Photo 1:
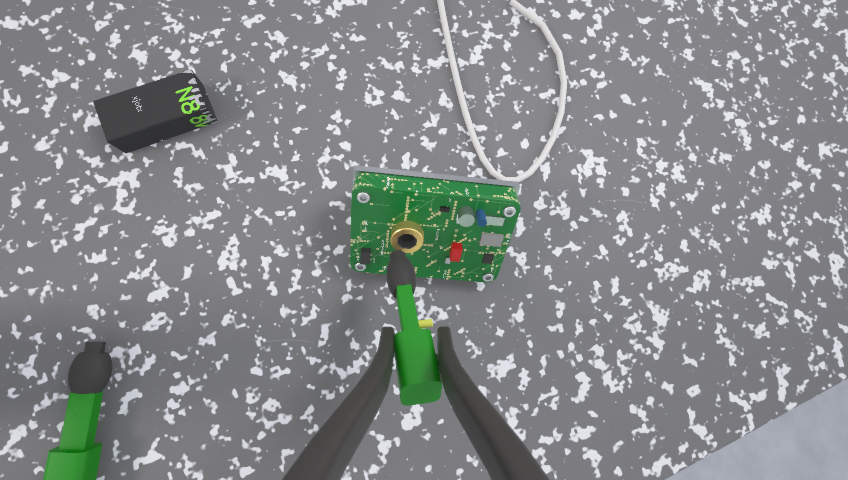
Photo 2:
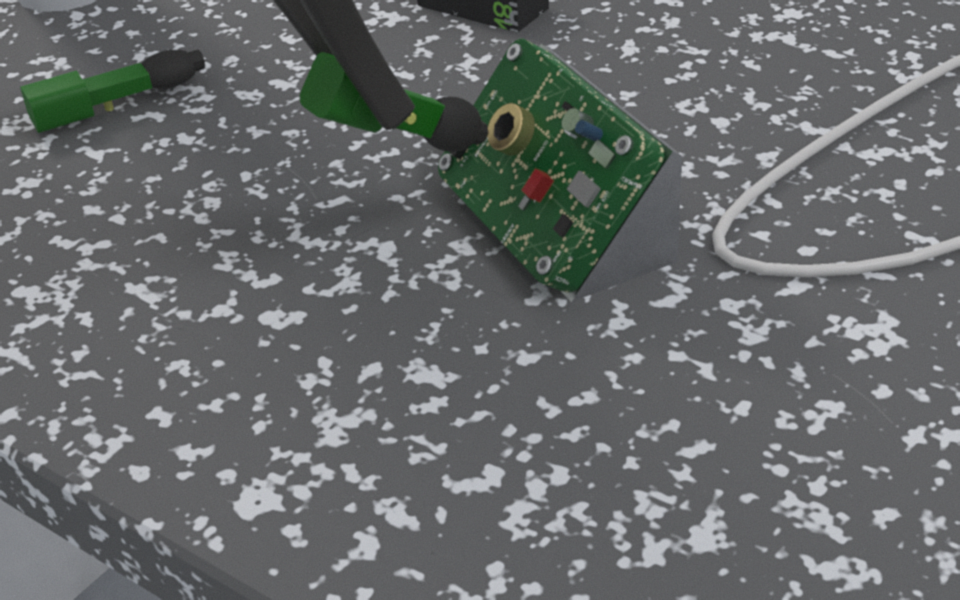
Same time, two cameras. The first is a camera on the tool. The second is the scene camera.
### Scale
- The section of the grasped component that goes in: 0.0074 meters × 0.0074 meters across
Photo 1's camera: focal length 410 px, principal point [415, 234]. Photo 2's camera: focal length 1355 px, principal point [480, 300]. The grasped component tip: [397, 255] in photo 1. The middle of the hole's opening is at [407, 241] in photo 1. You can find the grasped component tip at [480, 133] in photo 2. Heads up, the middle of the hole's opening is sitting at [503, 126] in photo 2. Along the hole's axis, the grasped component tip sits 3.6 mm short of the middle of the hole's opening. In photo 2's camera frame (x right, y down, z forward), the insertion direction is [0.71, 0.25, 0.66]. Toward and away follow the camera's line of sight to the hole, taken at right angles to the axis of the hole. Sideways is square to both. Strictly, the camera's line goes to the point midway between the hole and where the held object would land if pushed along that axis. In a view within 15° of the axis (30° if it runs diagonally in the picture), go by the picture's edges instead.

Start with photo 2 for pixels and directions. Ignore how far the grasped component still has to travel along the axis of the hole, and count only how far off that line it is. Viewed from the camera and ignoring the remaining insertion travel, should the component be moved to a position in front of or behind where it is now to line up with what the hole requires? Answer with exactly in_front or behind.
in_front
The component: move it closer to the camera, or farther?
Closer
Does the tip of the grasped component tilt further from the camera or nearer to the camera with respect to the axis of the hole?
further
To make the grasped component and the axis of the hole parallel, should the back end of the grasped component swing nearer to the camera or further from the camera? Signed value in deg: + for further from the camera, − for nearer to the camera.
9
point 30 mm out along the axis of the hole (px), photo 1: [405, 288]
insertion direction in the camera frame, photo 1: [0.00, -0.64, 0.77]
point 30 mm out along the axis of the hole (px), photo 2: [434, 93]
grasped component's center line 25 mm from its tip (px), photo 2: [426, 116]
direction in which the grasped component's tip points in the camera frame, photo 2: [0.66, 0.11, 0.75]
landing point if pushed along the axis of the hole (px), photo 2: [487, 136]
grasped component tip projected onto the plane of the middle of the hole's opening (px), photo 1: [397, 250]
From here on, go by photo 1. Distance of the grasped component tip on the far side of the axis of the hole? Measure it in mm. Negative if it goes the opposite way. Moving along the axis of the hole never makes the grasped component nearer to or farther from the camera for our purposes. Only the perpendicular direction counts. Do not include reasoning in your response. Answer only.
6
